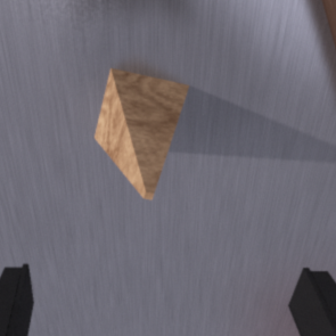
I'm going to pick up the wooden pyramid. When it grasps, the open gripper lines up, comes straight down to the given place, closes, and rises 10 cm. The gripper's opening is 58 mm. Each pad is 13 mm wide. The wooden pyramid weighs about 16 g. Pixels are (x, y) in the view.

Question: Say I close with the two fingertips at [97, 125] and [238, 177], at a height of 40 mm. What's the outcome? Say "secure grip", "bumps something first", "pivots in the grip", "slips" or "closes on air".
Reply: secure grip
